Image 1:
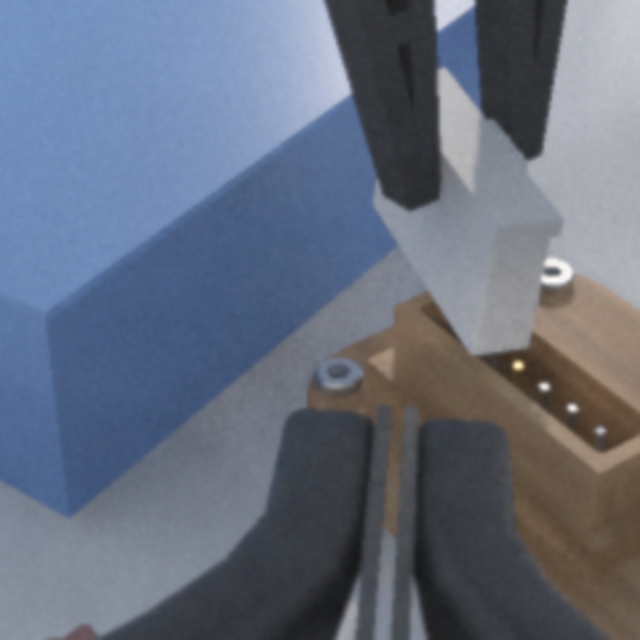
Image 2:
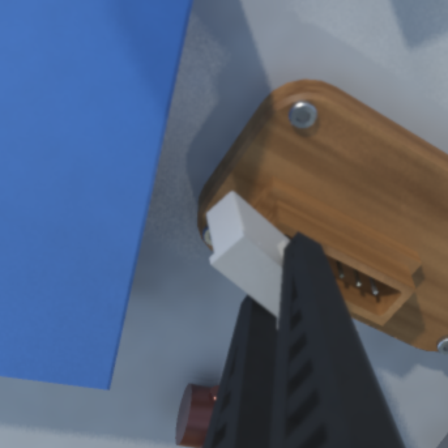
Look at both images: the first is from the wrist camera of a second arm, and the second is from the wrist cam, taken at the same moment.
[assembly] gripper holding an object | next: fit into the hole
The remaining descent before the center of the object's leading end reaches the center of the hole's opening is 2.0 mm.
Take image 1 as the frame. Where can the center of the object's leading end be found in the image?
[446, 273]
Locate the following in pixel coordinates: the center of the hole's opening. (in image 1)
[532, 364]
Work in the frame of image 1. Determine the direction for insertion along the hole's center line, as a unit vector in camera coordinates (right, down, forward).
[0.01, 0.84, 0.55]
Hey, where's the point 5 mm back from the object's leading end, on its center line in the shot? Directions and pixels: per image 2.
[276, 262]
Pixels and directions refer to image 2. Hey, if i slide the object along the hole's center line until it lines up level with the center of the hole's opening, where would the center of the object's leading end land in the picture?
[270, 240]
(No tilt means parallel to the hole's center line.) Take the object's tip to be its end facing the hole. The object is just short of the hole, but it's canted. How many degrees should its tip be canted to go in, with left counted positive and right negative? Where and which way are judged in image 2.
-7°
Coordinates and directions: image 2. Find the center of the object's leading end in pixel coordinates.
[271, 247]
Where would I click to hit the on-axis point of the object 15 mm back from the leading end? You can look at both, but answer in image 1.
[467, 155]
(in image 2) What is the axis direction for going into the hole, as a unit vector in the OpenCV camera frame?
[-0.09, -0.59, 0.80]
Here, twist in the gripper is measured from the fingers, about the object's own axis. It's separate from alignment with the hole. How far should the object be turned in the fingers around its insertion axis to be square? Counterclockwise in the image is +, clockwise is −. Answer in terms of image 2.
16°
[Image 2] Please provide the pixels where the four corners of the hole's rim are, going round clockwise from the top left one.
[282, 232], [403, 292], [380, 317], [261, 260]
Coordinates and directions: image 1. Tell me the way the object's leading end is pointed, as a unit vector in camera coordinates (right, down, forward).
[-0.11, 0.84, 0.53]
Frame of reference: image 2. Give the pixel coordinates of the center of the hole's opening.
[334, 276]
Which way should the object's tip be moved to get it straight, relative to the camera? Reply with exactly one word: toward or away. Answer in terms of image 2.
toward
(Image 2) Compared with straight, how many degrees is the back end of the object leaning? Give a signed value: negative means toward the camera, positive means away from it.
-2°
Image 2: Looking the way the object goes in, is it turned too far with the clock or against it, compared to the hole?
With it
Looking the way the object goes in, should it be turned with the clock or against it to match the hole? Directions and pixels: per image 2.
Against it
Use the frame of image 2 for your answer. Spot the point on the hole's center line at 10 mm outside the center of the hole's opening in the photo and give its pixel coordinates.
[341, 310]
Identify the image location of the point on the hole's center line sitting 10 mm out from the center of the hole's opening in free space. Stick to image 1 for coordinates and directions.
[536, 285]
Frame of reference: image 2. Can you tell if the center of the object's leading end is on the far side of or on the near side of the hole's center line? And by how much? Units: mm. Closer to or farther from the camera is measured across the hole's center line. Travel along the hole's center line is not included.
Near side, 10.9 mm
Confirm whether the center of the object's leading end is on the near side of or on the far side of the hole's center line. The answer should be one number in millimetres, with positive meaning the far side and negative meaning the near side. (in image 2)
-10.9
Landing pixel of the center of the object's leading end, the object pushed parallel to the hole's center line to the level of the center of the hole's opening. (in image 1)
[446, 288]
